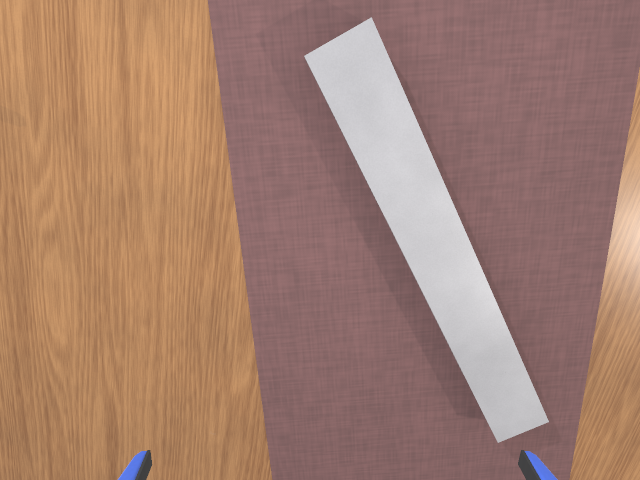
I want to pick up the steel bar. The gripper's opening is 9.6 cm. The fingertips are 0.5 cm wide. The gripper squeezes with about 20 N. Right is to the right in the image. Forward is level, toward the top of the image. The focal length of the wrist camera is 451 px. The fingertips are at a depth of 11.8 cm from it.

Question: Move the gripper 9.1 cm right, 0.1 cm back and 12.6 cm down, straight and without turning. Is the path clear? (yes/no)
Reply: yes

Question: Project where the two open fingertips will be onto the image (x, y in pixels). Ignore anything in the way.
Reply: (404, 262) and (583, 265)

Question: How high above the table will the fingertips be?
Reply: 2.7 cm
